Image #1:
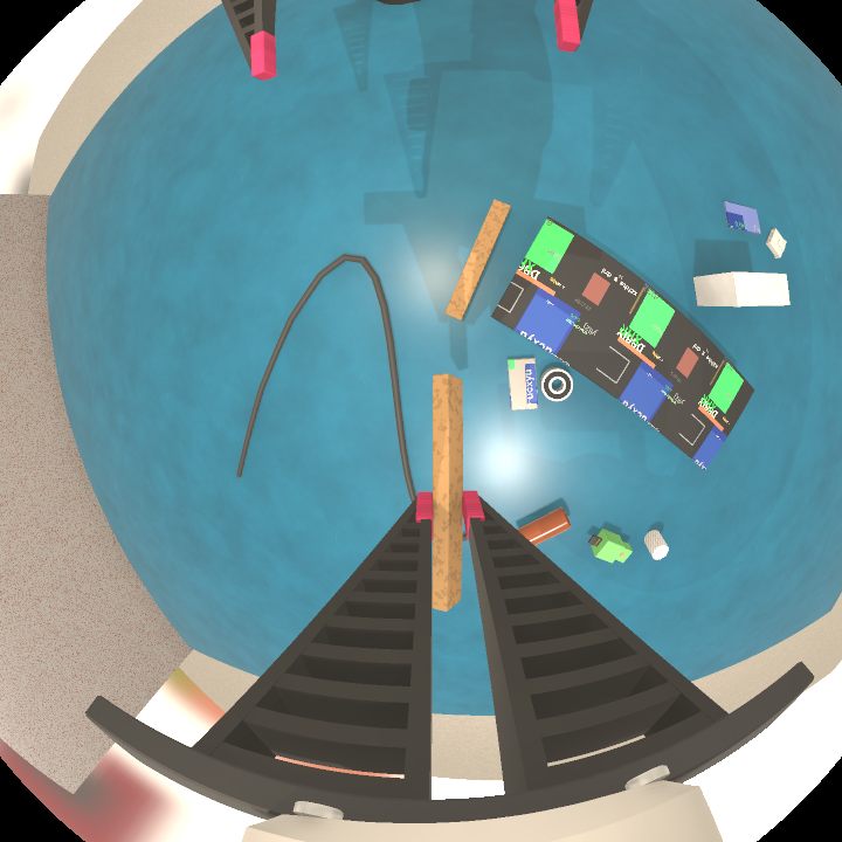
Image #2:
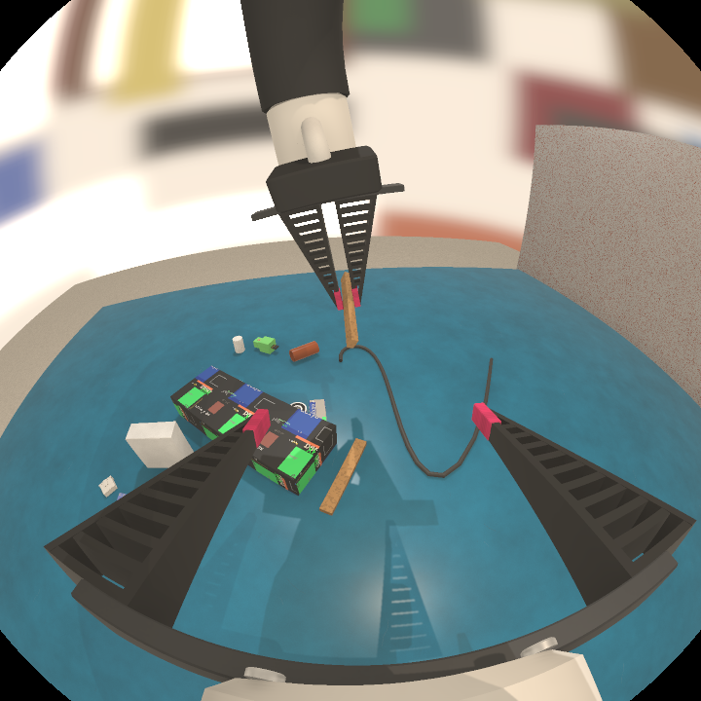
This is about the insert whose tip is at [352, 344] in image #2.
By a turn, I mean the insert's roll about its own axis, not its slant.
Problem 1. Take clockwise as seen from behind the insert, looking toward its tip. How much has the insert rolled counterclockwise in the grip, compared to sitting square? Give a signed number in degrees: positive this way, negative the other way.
31
